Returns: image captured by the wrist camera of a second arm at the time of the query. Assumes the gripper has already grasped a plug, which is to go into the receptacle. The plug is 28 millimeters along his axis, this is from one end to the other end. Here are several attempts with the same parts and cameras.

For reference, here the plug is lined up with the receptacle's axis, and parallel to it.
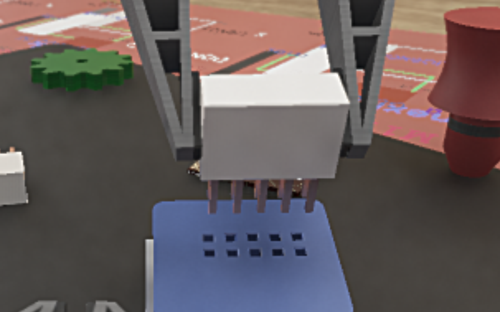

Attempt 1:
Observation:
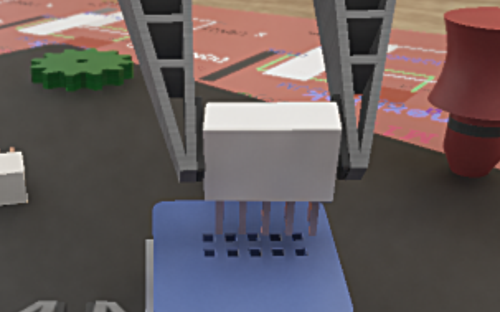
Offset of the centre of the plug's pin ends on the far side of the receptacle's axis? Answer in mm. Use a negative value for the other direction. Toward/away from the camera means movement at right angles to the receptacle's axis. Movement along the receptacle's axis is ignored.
2.4

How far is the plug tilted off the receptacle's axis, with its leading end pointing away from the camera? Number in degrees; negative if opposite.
-4

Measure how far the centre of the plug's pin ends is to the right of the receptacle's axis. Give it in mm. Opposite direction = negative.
1.9

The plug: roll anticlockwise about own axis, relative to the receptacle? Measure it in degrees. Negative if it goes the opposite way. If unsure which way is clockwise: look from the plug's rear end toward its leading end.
-6

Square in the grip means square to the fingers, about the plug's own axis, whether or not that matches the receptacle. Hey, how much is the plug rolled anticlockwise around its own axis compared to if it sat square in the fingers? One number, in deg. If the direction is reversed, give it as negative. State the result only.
-7
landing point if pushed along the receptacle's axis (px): x=263, y=238
